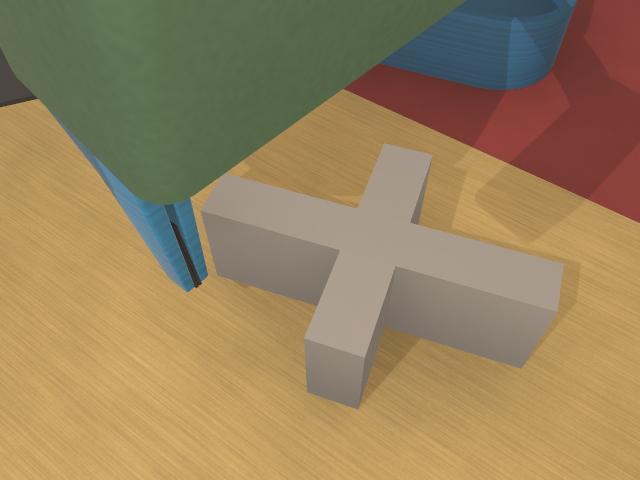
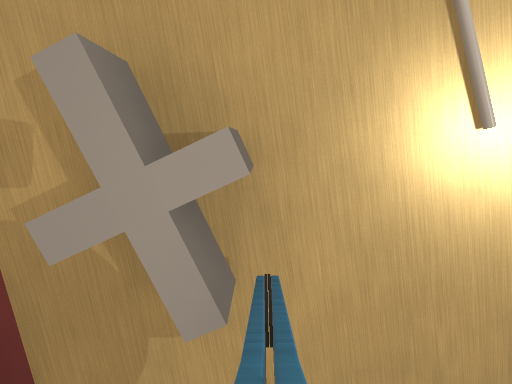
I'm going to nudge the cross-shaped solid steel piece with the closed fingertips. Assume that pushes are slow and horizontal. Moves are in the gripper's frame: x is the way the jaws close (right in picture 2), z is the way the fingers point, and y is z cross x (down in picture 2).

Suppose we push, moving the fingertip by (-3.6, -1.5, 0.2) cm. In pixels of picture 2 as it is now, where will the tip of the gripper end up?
(165, 246)

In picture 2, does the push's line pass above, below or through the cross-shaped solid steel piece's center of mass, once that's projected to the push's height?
Below it

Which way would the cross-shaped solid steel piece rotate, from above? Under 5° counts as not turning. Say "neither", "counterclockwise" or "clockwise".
clockwise

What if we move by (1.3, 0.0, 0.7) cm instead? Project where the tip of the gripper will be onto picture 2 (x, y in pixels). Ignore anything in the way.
(301, 272)

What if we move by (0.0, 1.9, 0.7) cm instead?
(268, 314)

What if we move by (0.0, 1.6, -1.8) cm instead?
(269, 362)

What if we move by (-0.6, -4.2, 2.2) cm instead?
(247, 155)

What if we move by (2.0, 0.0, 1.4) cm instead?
(316, 263)

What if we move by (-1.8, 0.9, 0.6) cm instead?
(221, 295)

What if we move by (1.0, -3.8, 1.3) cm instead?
(292, 169)
